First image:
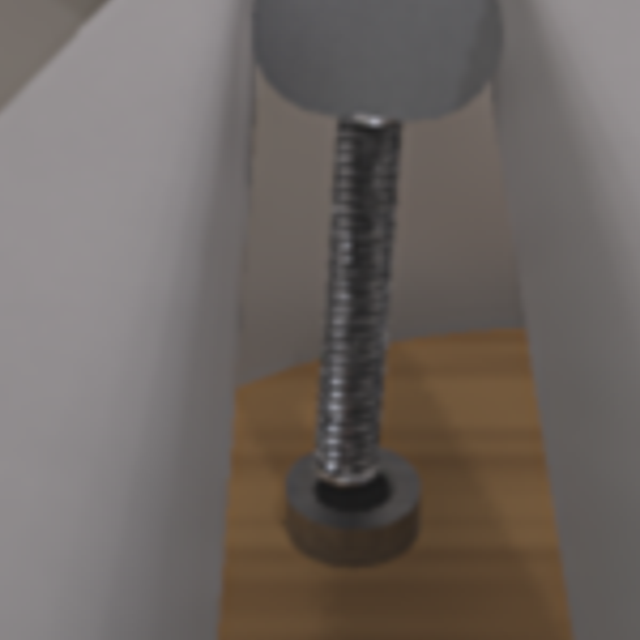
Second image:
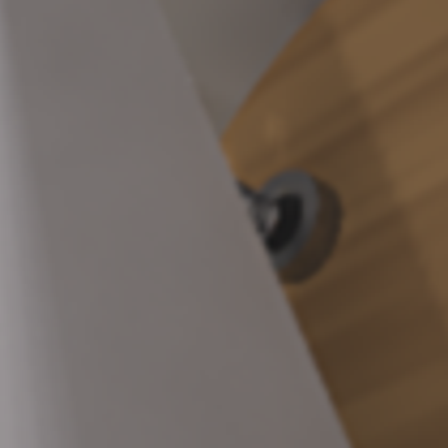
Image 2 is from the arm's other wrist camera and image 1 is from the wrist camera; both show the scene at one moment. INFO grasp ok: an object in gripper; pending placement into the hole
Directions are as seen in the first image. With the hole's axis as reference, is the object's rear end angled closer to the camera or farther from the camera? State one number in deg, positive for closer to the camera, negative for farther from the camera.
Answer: -1

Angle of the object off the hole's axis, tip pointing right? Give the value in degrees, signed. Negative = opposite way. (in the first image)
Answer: -4

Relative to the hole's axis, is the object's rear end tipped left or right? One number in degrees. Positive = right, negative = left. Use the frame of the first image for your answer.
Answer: 4

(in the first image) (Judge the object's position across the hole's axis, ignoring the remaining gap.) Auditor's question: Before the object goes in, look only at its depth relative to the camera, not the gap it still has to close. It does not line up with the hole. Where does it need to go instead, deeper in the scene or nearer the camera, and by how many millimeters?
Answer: Deeper in the scene, 0.8 mm

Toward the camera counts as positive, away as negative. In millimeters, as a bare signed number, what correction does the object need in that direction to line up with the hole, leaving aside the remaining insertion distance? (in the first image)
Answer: -0.8

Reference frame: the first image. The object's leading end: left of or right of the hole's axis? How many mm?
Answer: 0.5 mm left

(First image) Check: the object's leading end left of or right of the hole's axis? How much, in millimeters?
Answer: 0.5 mm left
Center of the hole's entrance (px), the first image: [352, 484]
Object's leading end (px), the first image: [345, 466]
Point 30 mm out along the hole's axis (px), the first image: [353, 113]
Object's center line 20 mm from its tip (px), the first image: [363, 218]
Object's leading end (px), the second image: [258, 222]
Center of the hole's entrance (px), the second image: [278, 220]
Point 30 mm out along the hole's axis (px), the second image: [22, 94]
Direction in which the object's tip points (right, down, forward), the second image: [0.76, 0.44, 0.48]
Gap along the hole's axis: 2.1 mm
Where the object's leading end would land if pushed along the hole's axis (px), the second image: [274, 230]
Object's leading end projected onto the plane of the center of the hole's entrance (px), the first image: [345, 491]
